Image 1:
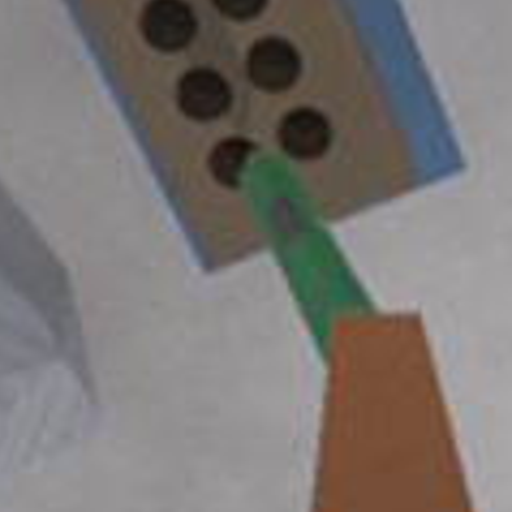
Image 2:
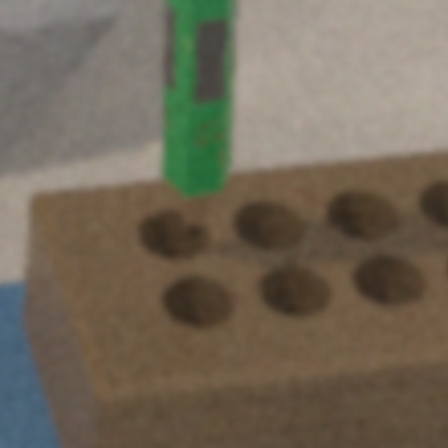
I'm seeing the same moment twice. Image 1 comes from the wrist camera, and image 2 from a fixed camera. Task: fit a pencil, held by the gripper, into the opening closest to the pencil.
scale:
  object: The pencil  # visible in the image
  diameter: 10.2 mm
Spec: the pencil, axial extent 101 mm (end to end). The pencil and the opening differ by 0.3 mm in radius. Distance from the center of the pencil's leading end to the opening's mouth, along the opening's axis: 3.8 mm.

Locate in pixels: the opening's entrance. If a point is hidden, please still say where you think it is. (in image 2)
[174, 234]

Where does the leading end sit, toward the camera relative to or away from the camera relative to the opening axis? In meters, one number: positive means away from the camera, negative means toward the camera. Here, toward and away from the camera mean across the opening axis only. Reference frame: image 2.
-0.0038

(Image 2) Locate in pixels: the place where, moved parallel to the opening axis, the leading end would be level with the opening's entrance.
[193, 254]

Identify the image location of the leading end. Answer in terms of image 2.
[194, 234]

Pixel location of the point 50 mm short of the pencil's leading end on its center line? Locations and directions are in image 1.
[307, 255]

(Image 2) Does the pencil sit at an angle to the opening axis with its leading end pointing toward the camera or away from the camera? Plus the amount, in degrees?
Away, 13 degrees

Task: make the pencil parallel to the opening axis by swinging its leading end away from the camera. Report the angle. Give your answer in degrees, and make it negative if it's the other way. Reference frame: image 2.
-13

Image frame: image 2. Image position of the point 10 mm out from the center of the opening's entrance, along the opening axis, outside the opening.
[179, 181]

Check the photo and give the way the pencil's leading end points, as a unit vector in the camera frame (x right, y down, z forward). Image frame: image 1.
[-0.23, -0.39, 0.89]

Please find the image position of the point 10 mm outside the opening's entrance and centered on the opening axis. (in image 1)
[231, 179]

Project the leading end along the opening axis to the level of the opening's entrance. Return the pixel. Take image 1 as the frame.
[254, 146]

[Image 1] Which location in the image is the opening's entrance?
[235, 163]

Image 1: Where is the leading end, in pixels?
[252, 152]

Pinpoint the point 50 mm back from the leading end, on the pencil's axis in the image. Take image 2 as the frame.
[201, 11]

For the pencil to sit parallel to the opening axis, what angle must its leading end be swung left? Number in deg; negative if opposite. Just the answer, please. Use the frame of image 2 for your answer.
2

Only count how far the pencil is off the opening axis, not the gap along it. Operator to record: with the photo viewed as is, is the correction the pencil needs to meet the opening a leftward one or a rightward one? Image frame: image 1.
Leftward

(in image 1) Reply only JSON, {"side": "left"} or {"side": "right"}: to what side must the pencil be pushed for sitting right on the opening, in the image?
{"side": "left"}
